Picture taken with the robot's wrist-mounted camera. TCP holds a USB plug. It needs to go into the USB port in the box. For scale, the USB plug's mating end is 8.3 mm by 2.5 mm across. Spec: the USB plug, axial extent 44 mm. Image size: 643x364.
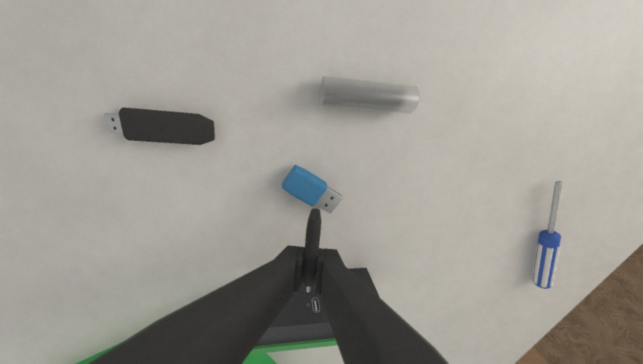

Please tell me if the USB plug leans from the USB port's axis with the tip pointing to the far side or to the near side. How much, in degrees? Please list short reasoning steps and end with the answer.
If it were straight, the USB plug would be seen about 43° from end-on
It's seen about 41° from end-on
Its rear end leans 43 - 41 = 2° to the near side, so its tip points to the far side
So: Far side, 2°
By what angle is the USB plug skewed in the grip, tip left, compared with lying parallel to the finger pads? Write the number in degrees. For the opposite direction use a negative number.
2
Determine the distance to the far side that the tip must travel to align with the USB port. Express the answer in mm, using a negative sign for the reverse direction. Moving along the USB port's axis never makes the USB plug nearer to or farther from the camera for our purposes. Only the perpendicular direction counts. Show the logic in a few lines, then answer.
Tip at [308, 285], USB port at [315, 304]
Gap along the axis ≈ 19.6 mm
Pushed straight in, it lands at [307, 311]
Its miss has a component of 7.8 px to the near side
Scale that way ≈ 1.58 px/mm
Offset = 7.8 / 1.58 = 4.9 mm
So: 4.9
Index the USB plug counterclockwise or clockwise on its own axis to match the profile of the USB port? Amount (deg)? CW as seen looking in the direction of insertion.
Counterclockwise, 12°
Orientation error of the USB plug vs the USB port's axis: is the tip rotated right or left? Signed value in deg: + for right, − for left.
-1
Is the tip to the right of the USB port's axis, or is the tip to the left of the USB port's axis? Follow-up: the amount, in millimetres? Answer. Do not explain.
Left, 4.6 mm
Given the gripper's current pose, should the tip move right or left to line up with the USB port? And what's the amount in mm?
Right, 4.6 mm
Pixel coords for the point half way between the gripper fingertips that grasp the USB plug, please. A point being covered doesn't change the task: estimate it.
[311, 261]
